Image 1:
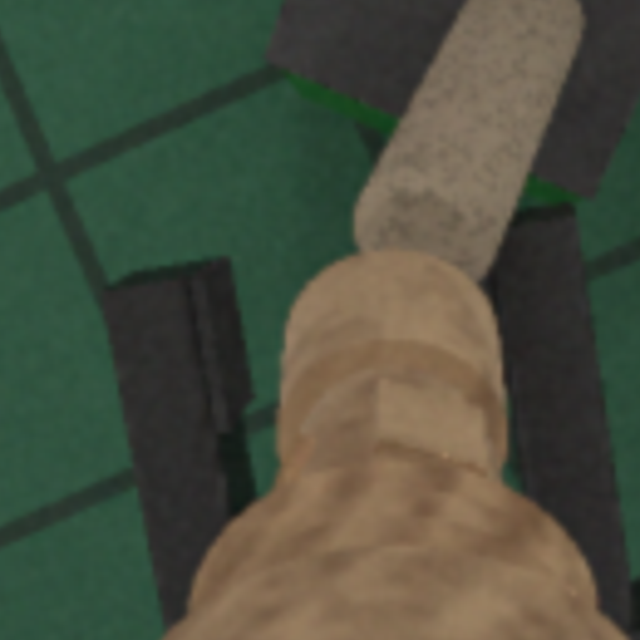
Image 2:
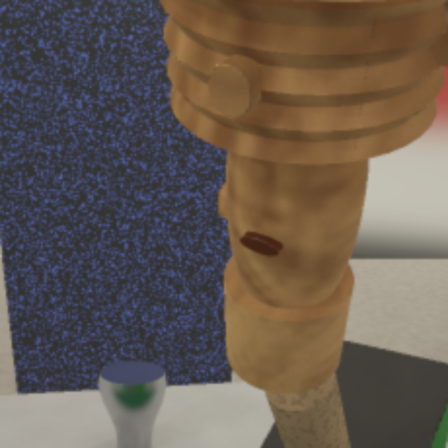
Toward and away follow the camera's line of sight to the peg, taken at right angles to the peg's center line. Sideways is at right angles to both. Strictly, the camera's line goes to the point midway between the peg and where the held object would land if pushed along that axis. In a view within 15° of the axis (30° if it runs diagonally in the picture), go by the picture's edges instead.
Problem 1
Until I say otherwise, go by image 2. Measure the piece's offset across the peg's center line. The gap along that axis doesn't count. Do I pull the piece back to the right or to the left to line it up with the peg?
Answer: right

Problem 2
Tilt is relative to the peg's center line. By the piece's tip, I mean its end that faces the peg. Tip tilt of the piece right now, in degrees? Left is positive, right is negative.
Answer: +14°

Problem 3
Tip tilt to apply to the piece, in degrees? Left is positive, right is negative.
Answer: -14°

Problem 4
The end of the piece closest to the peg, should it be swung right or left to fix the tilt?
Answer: It should be swung right.

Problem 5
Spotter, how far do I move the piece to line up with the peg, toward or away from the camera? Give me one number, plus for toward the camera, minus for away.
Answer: -4.5 mm
